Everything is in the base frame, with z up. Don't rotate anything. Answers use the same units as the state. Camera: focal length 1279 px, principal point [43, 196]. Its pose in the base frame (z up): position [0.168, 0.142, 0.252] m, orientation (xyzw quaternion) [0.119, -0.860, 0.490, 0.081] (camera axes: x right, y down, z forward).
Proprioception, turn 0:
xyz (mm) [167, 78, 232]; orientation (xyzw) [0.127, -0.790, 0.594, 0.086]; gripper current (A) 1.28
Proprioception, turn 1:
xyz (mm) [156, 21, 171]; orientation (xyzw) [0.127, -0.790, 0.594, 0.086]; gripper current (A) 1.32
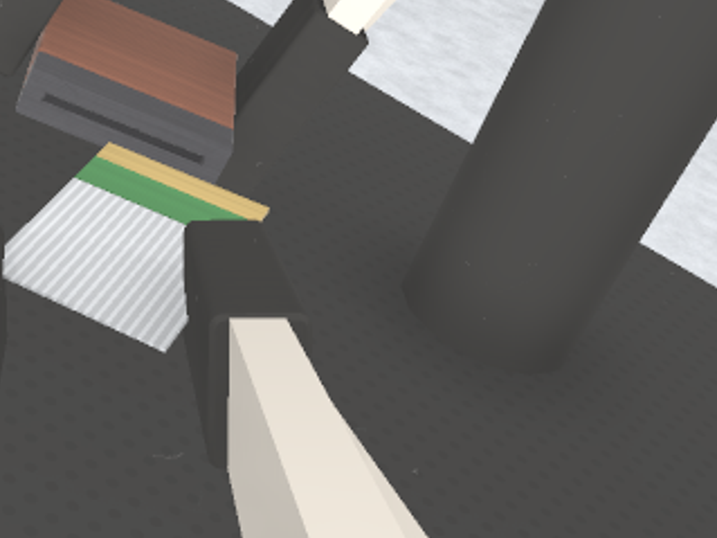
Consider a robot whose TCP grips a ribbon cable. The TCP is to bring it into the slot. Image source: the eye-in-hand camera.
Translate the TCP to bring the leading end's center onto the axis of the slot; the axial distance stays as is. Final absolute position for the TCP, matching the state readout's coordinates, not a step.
[165, 21, 169]

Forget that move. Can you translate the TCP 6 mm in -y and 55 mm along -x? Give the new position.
[101, 15, 171]
